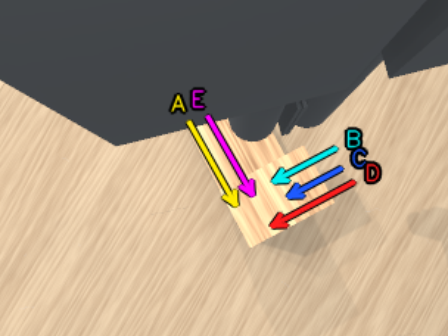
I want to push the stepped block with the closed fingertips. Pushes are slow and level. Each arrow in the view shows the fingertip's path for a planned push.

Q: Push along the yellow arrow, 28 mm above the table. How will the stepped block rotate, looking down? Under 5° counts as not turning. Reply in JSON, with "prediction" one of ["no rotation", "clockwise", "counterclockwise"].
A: {"prediction": "counterclockwise"}
